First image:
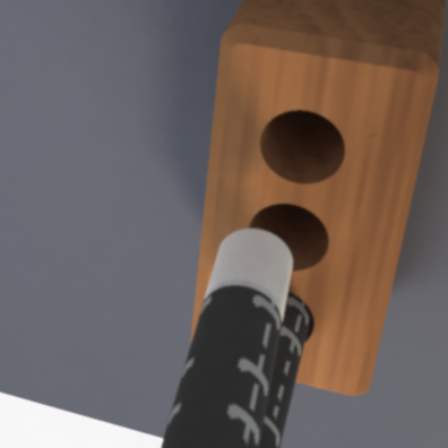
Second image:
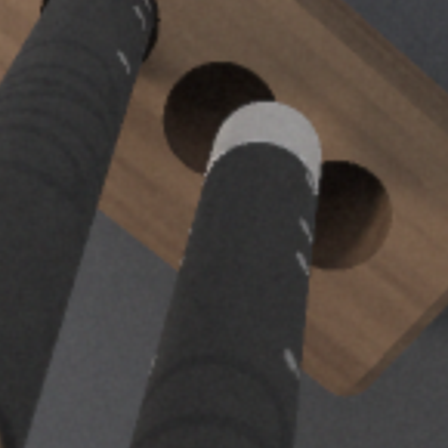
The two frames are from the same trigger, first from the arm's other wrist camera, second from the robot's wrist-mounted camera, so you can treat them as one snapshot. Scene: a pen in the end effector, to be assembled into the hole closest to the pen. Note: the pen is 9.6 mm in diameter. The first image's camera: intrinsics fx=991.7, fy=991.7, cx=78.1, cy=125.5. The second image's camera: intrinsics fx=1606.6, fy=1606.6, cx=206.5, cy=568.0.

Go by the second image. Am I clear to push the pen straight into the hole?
Not yet. Tilt the pen's rear end 3 degrees to the right, pivoting on its leading end. Shift the pen 4.5 mm to the left. Then slide it straight in.
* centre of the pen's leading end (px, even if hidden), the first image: (256, 254)
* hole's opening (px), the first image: (288, 237)
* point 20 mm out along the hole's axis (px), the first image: (261, 325)
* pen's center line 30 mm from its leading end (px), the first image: (216, 422)
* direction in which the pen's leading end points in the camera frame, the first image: [0.29, -0.48, 0.83]
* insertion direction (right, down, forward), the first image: [0.34, -0.45, 0.83]
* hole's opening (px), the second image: (220, 120)
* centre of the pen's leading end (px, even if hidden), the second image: (267, 152)
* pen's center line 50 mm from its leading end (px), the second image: (222, 393)
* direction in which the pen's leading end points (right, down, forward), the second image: [0.09, -0.52, 0.85]
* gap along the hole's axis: 10.5 mm
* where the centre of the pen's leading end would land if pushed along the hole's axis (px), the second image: (268, 121)
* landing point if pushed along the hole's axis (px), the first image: (270, 212)

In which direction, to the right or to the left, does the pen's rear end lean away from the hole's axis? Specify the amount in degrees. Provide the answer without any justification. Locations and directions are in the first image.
right, 3 degrees

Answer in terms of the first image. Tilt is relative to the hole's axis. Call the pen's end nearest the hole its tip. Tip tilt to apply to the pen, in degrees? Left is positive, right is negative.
-3°
